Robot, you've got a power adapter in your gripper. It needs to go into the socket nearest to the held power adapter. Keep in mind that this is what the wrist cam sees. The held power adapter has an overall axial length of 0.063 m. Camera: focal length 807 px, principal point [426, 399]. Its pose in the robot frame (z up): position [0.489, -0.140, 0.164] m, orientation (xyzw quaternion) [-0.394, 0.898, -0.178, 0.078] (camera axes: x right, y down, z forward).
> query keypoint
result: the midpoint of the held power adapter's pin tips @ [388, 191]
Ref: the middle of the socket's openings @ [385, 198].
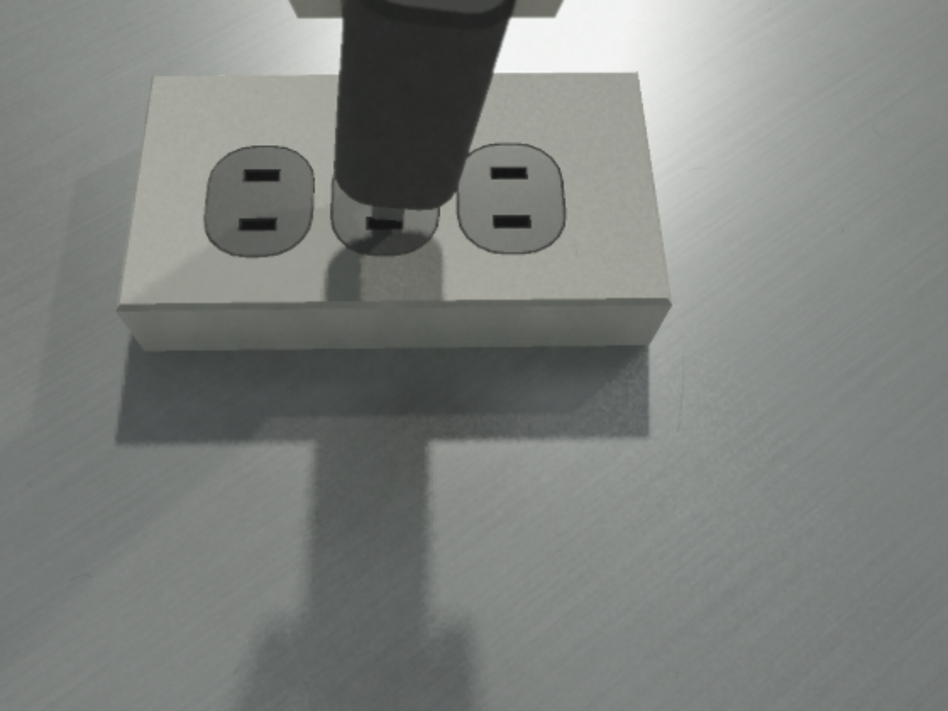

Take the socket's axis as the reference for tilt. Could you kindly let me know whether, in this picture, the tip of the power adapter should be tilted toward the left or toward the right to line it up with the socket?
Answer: The tip should be tilted toward the right.
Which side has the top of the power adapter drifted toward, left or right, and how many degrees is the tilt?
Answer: Right, 8°
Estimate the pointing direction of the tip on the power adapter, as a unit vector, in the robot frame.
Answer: [0.13, 0.08, -0.99]
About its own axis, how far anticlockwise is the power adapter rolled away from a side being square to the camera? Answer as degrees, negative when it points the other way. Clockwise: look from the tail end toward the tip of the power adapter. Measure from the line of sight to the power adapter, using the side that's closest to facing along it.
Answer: 8
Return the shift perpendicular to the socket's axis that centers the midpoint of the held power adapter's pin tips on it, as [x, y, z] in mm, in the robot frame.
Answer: [0.6, 0.5, 0.0]
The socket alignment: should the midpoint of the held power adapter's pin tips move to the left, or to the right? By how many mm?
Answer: 0.7 mm left
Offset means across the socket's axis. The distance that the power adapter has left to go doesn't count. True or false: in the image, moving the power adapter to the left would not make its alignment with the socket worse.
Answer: True
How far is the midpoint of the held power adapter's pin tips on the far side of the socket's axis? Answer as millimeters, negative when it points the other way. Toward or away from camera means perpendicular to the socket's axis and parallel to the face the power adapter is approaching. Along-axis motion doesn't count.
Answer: -0.1
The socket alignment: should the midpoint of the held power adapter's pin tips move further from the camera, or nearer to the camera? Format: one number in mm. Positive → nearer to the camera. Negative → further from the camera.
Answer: -0.1
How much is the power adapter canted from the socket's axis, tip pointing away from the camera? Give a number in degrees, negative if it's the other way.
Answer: 3
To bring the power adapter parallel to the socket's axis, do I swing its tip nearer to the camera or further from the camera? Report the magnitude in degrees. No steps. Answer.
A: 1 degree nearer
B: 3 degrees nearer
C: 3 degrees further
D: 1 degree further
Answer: B
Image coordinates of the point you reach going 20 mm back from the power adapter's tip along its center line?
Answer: [399, 131]
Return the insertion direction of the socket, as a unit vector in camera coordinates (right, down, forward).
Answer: [0.00, 0.38, 0.92]
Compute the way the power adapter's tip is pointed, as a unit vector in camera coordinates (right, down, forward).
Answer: [-0.15, 0.34, 0.93]
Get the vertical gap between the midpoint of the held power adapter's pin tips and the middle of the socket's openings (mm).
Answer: 2.3
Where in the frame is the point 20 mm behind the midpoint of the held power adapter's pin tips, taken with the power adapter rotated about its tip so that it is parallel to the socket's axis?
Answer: [383, 126]
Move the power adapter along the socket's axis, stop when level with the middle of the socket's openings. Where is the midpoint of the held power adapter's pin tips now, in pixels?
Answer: [388, 198]
